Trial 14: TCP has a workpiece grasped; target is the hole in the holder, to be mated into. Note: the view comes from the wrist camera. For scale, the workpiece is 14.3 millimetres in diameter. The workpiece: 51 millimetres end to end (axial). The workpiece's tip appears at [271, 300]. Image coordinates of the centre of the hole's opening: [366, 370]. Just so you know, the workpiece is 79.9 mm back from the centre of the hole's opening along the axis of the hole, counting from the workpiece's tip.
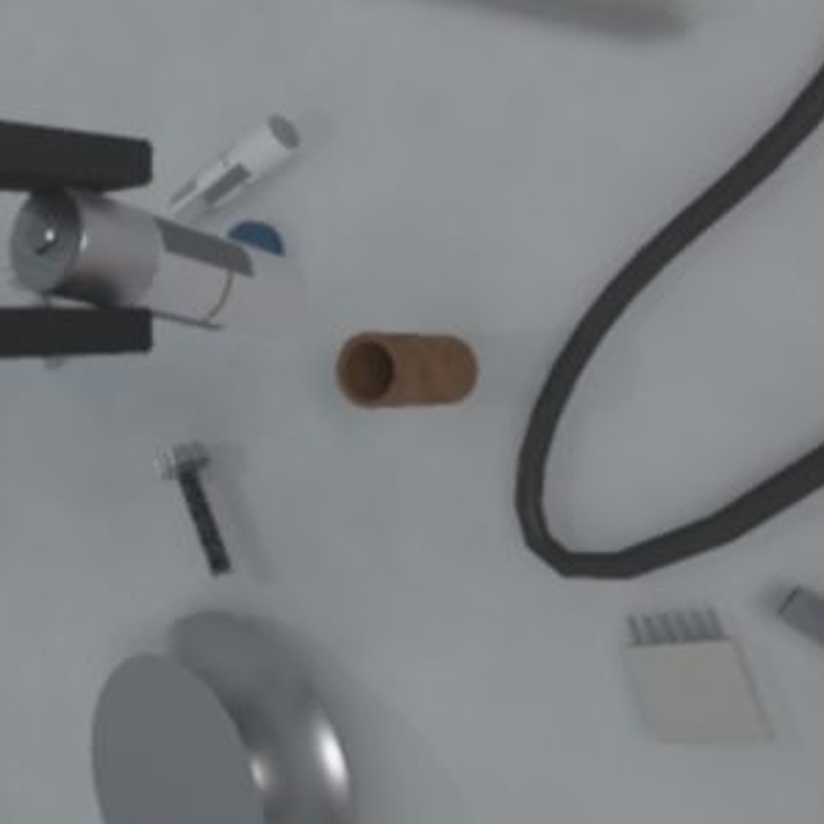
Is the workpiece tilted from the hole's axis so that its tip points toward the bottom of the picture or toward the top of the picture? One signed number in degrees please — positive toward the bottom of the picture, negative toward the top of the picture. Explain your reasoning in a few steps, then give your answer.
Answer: Tip at [271, 300]
50 mm back along its center line: [44, 236]
If it were straight, that would be at [10, 283]
The difference has a component of 44.7 px toward the top of the picture
At about 7.84 px/mm, that's 44.7 / 7.84 = 5.7 mm
Its rear end leans asin(5.7 / 50) = 7° that way, so its tip points toward the bottom of the picture
Final answer: 7
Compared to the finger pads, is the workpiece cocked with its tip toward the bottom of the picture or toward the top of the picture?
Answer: Down
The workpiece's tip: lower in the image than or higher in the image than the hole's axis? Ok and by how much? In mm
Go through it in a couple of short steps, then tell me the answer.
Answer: Tip at [271, 300], hole at [366, 370]
Gap along the axis ≈ 79.9 mm
Pushed straight in, it lands at [521, 316]
Its miss has a component of 57.2 px toward the top of the picture
Scale that way ≈ 4.28 px/mm
Offset = 57.2 / 4.28 = 13.4 mm
Final answer: Higher, 13.4 mm
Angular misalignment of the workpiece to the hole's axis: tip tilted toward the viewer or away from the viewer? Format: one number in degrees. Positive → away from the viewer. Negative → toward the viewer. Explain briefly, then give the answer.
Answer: If it were straight, the workpiece would be seen about 42° from end-on
It's seen about 35° from end-on
Its rear end leans 42 - 35 = 7° toward the viewer, so its tip points away from the viewer
Final answer: 7
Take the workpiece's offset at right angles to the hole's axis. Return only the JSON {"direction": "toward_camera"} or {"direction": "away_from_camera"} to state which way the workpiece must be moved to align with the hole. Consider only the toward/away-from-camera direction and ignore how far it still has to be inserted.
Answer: {"direction": "away_from_camera"}
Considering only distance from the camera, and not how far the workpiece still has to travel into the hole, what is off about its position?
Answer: It is too close to the camera
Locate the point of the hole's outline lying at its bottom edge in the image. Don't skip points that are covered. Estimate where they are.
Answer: [366, 399]
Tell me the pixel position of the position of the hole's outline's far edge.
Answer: [342, 368]
